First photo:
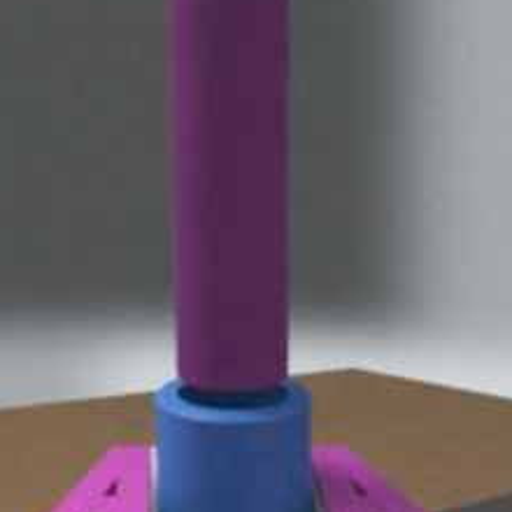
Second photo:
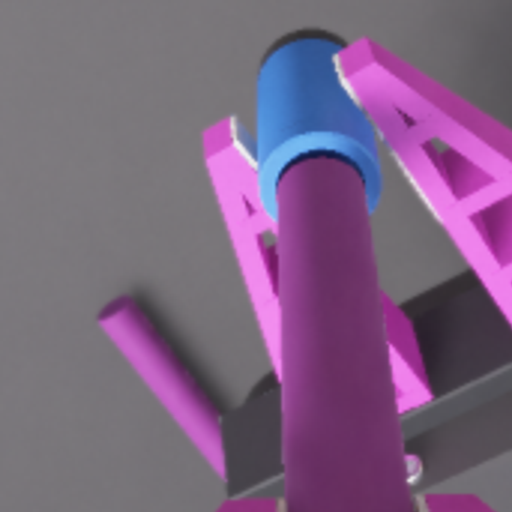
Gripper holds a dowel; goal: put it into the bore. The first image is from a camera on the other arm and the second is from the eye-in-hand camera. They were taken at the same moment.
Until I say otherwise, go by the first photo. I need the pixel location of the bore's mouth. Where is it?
[232, 391]

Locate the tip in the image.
[232, 372]

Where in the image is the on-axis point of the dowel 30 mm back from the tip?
[229, 67]

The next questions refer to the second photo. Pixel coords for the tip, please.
[320, 196]

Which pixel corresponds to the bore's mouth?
[320, 187]

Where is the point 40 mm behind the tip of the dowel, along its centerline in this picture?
[340, 416]

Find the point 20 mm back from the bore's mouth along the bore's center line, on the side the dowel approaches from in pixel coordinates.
[328, 281]

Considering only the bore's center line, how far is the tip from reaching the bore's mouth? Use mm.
2.0 mm

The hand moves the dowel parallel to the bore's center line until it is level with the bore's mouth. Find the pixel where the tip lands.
[320, 188]

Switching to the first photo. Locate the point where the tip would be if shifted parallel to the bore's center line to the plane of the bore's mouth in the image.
[232, 391]

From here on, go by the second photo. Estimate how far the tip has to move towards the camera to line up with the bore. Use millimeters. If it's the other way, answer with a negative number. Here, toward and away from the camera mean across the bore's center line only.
0.0

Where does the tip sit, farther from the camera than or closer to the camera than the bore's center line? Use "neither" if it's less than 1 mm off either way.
neither

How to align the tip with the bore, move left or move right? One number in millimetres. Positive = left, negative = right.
0.0

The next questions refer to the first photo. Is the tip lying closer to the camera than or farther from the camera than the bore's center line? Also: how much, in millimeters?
0.0 mm

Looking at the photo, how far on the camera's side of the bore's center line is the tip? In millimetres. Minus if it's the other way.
0.0
